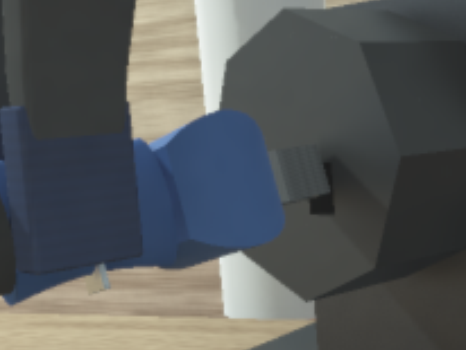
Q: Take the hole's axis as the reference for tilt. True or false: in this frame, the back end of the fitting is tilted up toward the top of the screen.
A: False
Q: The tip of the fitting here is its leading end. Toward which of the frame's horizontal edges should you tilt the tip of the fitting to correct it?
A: Toward the bottom edge
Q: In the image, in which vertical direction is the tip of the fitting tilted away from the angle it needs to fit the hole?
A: Up
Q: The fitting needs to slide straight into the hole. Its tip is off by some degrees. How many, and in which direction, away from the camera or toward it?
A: 1.9 degrees, away from the camera.
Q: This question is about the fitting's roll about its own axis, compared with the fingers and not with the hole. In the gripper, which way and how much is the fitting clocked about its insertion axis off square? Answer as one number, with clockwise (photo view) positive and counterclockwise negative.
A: -14.2°
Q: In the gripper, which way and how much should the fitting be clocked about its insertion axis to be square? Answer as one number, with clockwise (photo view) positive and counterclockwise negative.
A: 14.2°
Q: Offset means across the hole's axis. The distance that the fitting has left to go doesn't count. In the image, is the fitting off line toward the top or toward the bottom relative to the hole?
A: Toward the top
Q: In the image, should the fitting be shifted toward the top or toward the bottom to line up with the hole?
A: Toward the bottom
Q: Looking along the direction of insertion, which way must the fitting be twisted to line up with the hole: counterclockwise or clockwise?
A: clockwise
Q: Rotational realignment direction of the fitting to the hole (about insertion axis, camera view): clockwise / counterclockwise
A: clockwise
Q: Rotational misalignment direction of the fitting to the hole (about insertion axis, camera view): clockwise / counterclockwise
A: counterclockwise
